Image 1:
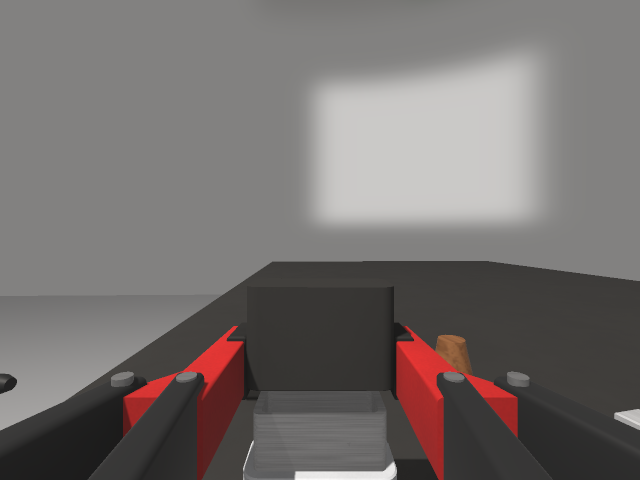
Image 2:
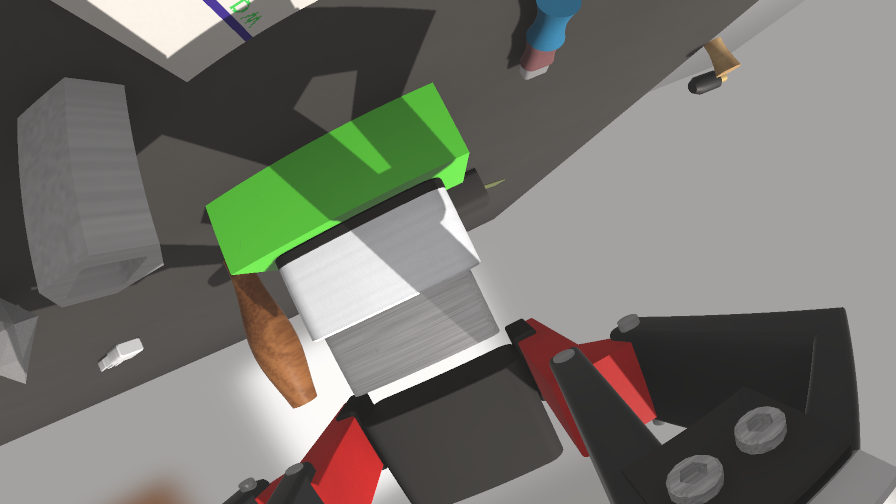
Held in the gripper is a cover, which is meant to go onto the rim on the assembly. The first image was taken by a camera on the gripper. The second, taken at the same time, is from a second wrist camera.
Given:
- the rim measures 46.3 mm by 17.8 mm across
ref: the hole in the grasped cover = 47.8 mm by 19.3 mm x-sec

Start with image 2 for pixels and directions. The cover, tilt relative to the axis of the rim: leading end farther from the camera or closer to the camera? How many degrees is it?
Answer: 0 degrees
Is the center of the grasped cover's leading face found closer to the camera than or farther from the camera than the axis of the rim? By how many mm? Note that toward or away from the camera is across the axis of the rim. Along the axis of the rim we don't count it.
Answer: closer, 0.1 mm
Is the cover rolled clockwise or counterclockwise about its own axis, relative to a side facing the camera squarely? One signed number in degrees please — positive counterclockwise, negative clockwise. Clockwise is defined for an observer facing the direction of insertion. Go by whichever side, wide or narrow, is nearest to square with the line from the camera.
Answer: 10
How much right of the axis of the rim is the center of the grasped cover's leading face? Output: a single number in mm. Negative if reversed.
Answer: -0.1
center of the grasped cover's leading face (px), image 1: (320, 376)
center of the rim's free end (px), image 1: (319, 400)
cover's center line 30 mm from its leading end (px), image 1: (320, 294)
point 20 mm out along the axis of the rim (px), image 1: (319, 346)
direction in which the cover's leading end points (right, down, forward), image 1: [0.00, 1.00, 0.00]
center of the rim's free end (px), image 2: (426, 359)
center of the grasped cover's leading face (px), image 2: (439, 384)
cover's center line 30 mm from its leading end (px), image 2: (480, 460)
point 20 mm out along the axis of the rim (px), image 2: (455, 414)
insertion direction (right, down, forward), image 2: [-0.44, -0.90, 0.00]
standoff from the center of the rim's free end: 9.0 mm
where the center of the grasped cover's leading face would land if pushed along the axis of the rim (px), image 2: (426, 359)
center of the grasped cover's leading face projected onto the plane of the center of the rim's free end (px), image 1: (320, 400)
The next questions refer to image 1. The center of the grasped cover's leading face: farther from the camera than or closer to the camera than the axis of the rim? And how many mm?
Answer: closer, 0.1 mm
